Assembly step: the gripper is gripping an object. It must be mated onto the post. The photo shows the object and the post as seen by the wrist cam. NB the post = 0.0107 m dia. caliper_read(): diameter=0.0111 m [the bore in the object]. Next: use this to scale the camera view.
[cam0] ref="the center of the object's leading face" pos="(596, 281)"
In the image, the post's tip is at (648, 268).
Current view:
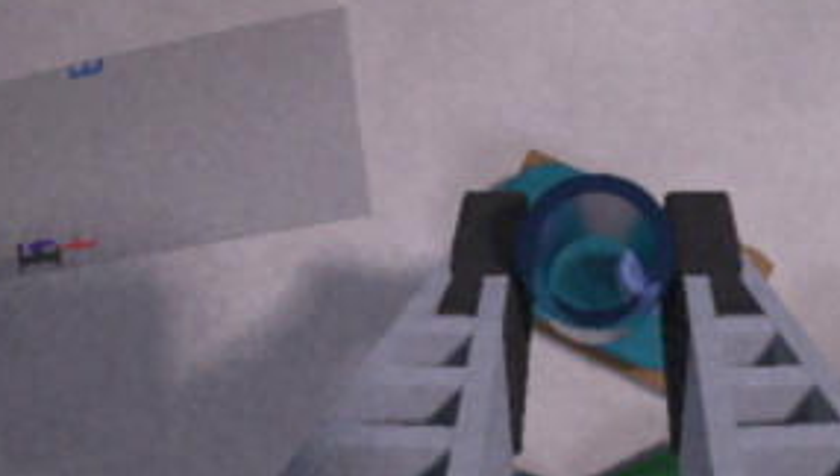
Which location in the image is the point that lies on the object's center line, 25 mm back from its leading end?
(596, 251)

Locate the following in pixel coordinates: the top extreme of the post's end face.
(648, 242)

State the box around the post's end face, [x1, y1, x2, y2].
[621, 242, 674, 295]

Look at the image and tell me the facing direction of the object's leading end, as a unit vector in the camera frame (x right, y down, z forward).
[0.00, 0.23, 0.97]

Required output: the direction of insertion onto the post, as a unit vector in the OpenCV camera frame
[0.08, 0.24, 0.97]

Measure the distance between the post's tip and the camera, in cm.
14.8 cm

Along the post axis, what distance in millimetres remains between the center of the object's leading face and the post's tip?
Unclear when looking along the axis: about 29 to 45 mm. A look from the side would help.

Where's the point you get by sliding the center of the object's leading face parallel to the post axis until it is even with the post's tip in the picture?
(613, 309)

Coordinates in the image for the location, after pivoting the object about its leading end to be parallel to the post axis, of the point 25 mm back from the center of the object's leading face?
(575, 248)

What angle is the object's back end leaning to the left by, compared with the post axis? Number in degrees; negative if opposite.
-4

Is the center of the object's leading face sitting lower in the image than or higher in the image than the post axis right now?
Lower

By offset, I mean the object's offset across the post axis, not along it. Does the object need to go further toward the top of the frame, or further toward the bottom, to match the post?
Further toward the top

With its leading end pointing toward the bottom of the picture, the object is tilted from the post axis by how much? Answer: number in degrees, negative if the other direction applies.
-1
